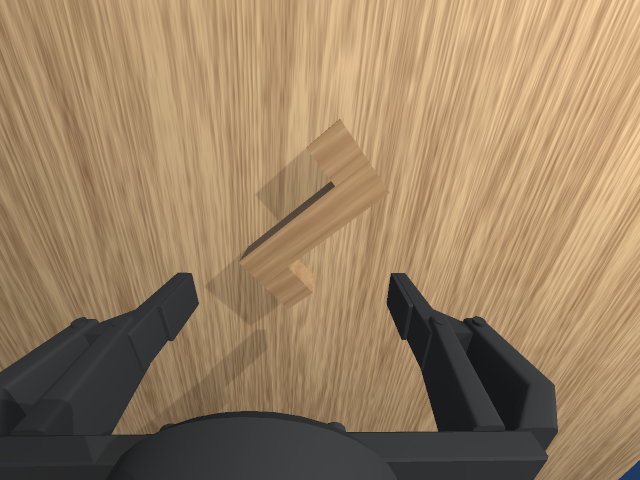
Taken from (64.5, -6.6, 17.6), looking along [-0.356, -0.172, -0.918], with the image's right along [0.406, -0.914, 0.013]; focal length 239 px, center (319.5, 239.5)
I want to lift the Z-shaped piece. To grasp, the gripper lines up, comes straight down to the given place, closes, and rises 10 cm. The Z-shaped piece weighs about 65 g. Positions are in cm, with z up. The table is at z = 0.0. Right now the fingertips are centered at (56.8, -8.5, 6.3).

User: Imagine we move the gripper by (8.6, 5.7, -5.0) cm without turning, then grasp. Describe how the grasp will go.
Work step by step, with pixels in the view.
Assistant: Open fingertips: (170, 91) and (355, 94)
Their height above the table: 1.3 cm
Way in: clear.
Between the pads: nothing. They close 0.3 cm to the side of it.
Answer: The fingers miss it, and close on air.

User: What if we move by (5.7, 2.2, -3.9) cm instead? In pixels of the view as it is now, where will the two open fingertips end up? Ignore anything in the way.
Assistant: (210, 167) and (386, 169)

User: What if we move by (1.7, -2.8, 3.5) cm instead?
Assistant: (232, 329) and (487, 328)

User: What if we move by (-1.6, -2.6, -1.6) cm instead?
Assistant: (241, 306) and (403, 306)
